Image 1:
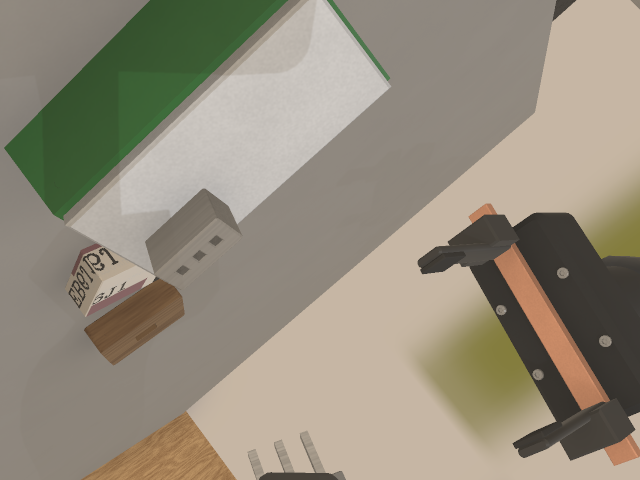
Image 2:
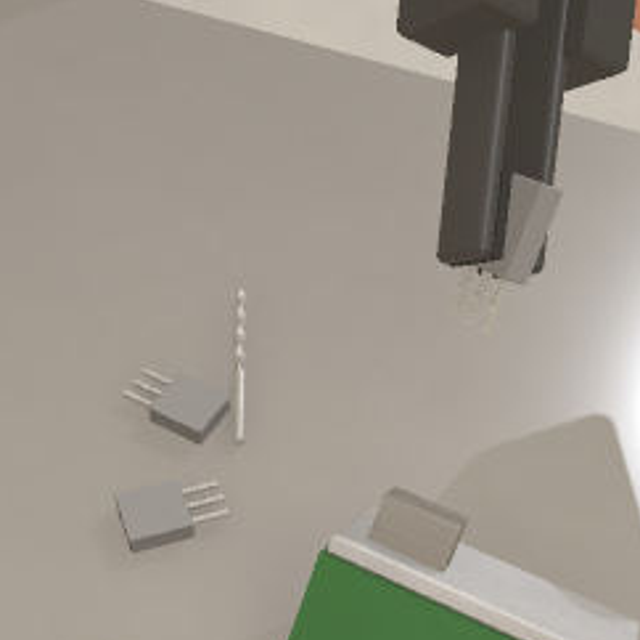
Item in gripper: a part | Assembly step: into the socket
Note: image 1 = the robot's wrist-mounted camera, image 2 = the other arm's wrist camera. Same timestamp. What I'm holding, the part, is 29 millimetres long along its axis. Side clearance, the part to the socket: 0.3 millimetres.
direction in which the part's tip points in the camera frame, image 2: [-0.31, 0.86, 0.41]
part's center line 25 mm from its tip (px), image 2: [516, 196]
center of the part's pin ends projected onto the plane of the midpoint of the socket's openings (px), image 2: [396, 509]
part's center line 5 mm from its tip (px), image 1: [287, 466]
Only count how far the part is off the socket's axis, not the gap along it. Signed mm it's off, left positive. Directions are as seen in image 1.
-1.3 mm
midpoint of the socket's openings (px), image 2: [427, 506]
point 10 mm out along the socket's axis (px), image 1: [211, 287]
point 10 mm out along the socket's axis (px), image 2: [443, 466]
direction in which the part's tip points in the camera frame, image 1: [-0.38, -0.62, 0.69]
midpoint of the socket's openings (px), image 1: [199, 256]
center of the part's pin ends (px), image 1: [278, 443]
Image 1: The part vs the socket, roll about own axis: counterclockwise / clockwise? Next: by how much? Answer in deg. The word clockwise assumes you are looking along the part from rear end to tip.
clockwise, 36 degrees
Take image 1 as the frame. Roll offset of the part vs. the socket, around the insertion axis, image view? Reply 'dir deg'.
cw 36
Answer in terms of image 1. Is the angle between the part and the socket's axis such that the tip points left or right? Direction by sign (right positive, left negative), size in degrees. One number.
0
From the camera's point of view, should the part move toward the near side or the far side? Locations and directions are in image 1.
Toward the near side.
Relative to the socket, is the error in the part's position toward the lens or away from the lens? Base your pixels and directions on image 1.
Away from the lens
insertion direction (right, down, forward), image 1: [-0.38, -0.62, 0.69]
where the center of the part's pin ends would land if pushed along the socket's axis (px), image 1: [218, 289]
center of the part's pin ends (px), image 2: [468, 322]
